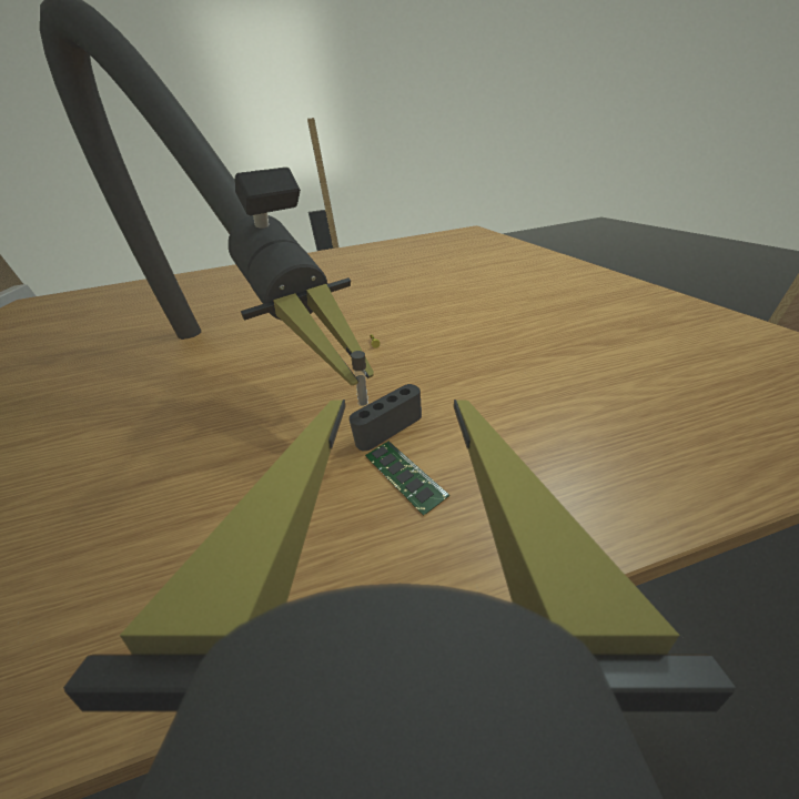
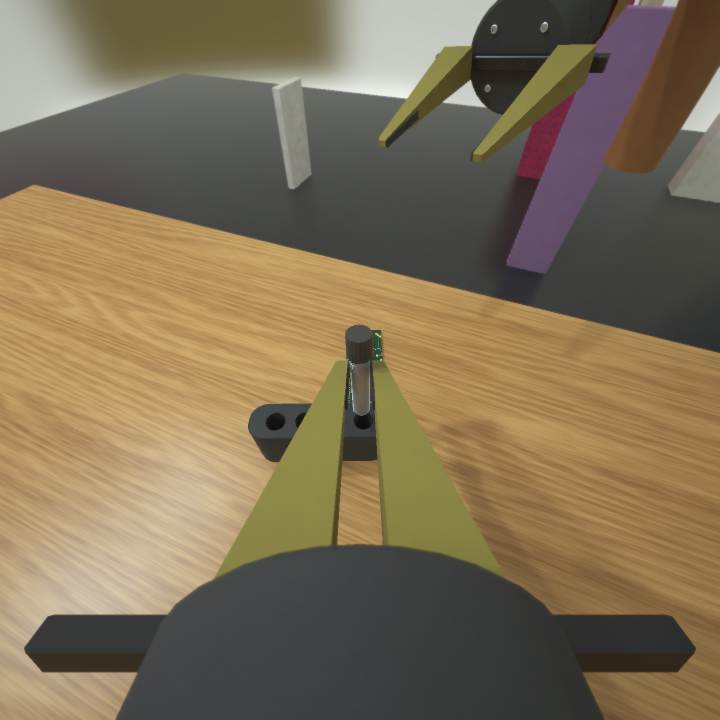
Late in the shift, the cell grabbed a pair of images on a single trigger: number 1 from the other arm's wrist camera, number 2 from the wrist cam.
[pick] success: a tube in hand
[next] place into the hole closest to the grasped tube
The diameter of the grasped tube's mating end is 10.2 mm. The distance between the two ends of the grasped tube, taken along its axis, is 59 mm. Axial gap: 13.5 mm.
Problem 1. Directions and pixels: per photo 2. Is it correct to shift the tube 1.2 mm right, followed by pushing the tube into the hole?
No. Swing the tube's tail end 6° closer to the camera, pivoting on its tip. Then make that move, and guide it straight in.
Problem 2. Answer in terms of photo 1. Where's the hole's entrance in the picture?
(364, 414)
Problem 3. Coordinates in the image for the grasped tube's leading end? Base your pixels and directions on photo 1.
(363, 403)
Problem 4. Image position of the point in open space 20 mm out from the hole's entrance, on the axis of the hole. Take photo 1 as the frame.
(361, 398)
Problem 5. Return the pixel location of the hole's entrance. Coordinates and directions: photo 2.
(363, 420)
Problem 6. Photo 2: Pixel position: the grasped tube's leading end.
(361, 408)
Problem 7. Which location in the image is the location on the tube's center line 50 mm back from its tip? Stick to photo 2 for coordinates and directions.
(359, 346)
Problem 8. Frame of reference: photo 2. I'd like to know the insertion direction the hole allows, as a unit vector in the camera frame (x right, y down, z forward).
[0.00, 0.62, 0.79]
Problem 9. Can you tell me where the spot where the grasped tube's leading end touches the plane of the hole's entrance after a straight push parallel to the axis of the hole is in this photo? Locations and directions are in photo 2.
(361, 419)
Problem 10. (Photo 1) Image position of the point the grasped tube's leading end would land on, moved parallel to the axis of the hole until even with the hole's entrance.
(365, 413)
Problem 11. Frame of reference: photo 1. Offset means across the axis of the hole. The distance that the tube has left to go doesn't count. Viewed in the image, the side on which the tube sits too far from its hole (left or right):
Right
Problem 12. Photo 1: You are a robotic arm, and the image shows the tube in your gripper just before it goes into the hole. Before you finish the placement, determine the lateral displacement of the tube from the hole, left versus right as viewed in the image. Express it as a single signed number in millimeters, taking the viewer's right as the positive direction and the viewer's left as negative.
+1.2 mm
